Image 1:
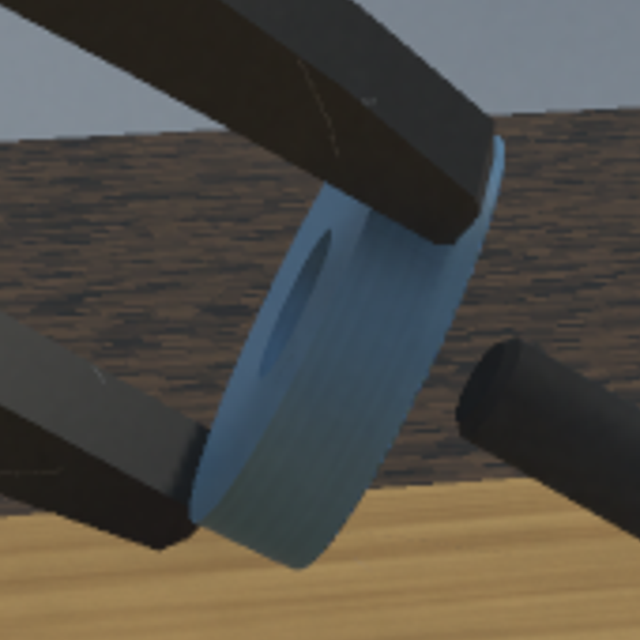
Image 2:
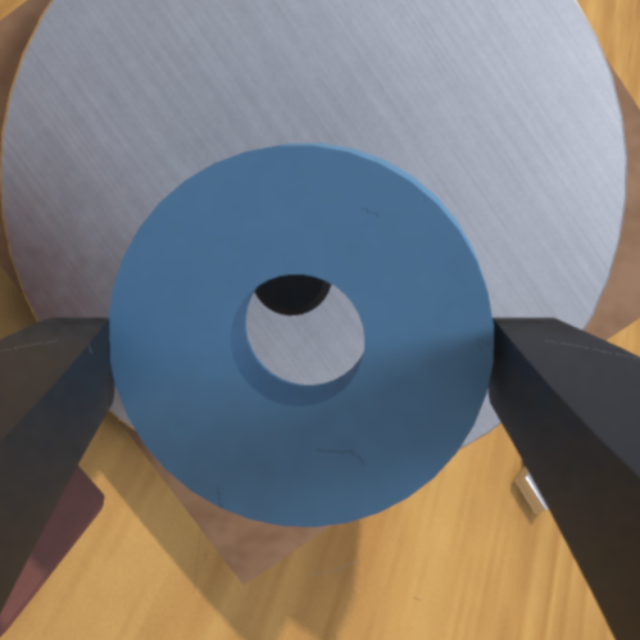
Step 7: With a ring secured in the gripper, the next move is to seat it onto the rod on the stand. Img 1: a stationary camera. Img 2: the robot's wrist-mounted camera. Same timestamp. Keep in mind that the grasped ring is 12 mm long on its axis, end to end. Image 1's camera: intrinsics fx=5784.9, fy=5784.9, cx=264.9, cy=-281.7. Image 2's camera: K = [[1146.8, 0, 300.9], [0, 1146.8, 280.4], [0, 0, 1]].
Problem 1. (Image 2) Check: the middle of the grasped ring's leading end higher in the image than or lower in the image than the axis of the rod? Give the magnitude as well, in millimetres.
4.7 mm lower

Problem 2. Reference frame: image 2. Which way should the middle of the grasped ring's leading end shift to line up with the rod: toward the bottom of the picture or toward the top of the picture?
Up

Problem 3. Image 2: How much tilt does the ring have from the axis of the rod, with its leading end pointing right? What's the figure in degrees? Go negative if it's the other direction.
7

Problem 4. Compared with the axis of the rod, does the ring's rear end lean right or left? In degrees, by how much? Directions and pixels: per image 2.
7 degrees left
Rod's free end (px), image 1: (479, 381)
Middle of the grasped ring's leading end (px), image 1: (398, 353)
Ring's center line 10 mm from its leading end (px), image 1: (309, 310)
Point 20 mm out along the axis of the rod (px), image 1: (312, 285)
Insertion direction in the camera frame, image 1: [0.85, 0.51, 0.16]
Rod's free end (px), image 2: (291, 276)
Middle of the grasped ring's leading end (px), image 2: (307, 323)
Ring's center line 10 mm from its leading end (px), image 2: (298, 338)
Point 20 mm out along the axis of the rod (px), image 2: (290, 302)
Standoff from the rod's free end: 10.0 mm
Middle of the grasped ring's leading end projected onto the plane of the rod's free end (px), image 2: (307, 309)
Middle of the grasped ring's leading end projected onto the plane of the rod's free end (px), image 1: (482, 401)
